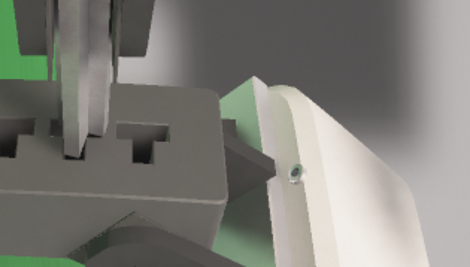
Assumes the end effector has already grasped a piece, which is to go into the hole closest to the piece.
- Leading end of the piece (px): [78, 138]
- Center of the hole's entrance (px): [74, 139]
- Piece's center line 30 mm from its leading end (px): [78, 30]
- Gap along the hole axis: 0.15 cm
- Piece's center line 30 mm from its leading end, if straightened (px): [79, 10]
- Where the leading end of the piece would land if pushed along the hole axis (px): [78, 144]
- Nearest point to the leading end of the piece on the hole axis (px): [74, 133]
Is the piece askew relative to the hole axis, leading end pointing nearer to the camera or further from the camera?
Further
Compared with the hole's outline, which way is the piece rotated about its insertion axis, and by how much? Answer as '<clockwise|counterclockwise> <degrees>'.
clockwise 14.2
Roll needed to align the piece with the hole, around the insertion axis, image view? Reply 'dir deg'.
ccw 14.2
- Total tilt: 8.5°
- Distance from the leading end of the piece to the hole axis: 0.14 cm
